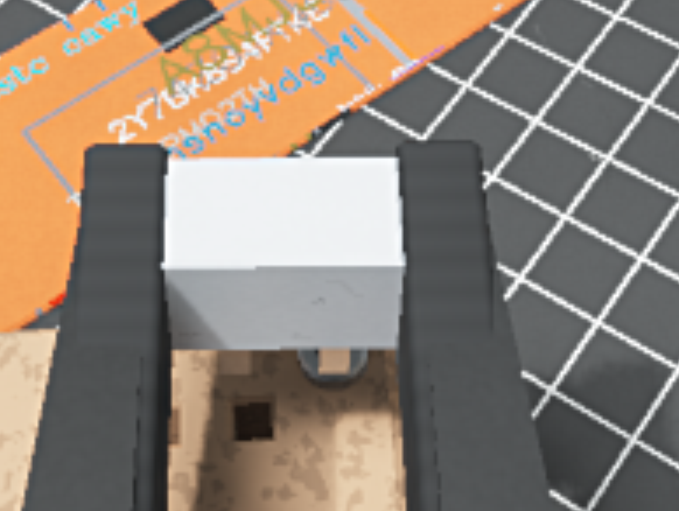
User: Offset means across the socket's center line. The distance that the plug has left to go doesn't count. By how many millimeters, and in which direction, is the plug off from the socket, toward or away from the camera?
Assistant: 2.4 mm toward the camera
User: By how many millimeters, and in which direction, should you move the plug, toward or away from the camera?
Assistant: 2.4 mm away from the camera
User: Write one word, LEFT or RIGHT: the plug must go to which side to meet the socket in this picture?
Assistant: LEFT
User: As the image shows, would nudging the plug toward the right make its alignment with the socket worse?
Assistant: Yes
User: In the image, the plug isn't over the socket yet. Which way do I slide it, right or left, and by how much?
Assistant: Left, 7.5 mm
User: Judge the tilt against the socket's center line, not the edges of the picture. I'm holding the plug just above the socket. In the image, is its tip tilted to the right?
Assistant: No
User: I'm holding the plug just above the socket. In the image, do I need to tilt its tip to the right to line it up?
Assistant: Yes
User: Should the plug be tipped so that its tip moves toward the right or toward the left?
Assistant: Its tip should move toward the right.
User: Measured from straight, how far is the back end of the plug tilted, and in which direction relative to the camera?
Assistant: 3°, toward the camera
